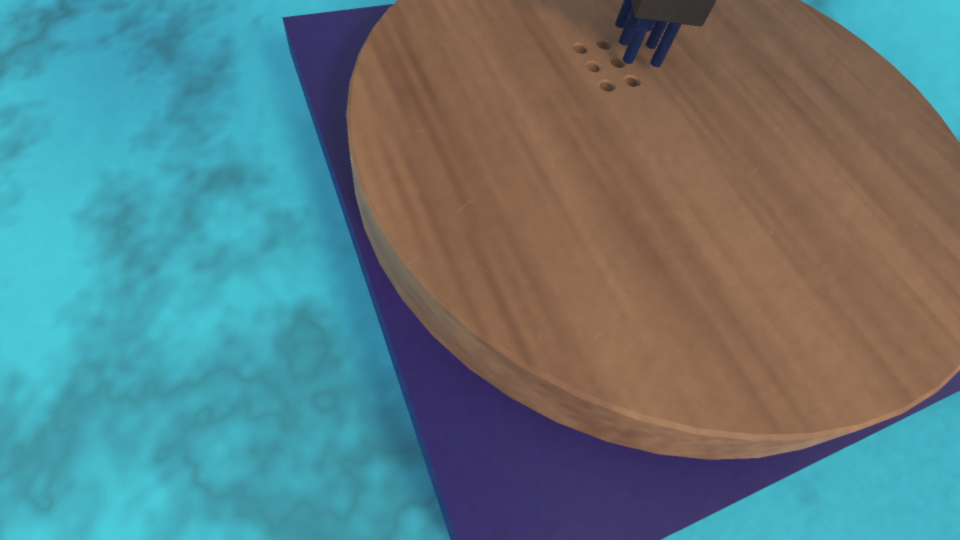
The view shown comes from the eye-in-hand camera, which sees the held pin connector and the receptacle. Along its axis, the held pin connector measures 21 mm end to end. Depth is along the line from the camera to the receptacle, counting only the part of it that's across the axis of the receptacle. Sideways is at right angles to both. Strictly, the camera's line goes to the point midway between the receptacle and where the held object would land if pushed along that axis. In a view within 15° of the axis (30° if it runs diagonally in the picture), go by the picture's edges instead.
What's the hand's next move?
Roll the held pin connector 22° counterclockwise, as seen from its tail end. Move the held pin connector 3.9 mm left and 6.4 mm toward the camera. Then push it straight in.
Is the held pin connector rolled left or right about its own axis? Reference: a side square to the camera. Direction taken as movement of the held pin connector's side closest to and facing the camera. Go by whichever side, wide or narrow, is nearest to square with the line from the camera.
right
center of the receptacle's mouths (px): (605, 64)
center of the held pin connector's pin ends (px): (637, 43)
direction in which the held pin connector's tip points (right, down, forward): [-0.13, 0.52, 0.85]
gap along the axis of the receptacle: 1.6 mm
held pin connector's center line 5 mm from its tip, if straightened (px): (648, 18)
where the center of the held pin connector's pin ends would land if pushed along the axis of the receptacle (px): (634, 51)
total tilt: 1°
